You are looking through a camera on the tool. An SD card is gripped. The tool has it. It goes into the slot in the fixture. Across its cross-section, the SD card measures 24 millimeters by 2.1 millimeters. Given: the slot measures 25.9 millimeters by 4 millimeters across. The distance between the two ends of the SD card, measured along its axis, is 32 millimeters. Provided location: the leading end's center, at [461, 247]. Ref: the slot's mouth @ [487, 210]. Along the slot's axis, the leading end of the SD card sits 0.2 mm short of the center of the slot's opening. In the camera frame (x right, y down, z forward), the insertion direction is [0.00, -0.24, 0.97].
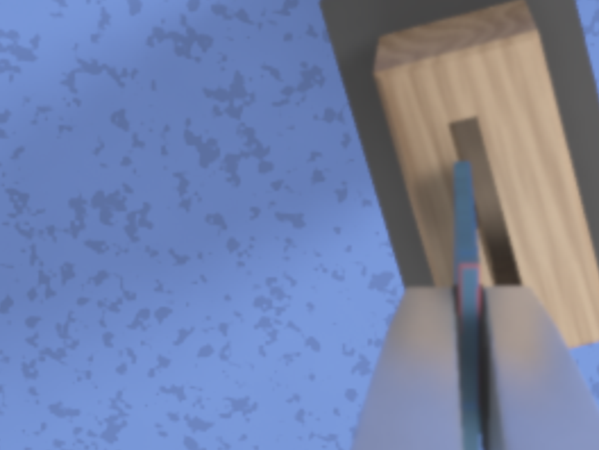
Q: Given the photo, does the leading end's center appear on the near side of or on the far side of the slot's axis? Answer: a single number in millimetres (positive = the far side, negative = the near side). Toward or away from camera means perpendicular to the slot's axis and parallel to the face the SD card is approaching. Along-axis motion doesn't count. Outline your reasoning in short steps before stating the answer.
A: Leading end at [461, 247], slot at [487, 210]
Gap along the axis ≈ 0.2 mm
Pushed straight in, it lands at [461, 246]
Its miss has a component of 33.8 px to the far side
Scale that way ≈ 7.06 px/mm
Offset = 33.8 / 7.06 = 4.8 mm
Final answer: 4.8
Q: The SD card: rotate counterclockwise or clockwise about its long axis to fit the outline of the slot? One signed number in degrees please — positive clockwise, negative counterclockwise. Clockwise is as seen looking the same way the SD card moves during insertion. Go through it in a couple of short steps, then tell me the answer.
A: Across its leading end, its midline runs from [453, 247] to [469, 247]
Matched to the slot, that would run from [454, 249] to [469, 245]
So it's rolled about 15° clockwise
Final answer: -15
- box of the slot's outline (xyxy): [447, 115, 525, 300]
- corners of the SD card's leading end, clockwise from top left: [453, 161], [469, 161], [469, 329], [454, 329]
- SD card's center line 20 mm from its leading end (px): [466, 317]
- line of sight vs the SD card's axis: 24°
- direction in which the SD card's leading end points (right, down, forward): [0.00, -0.24, 0.97]
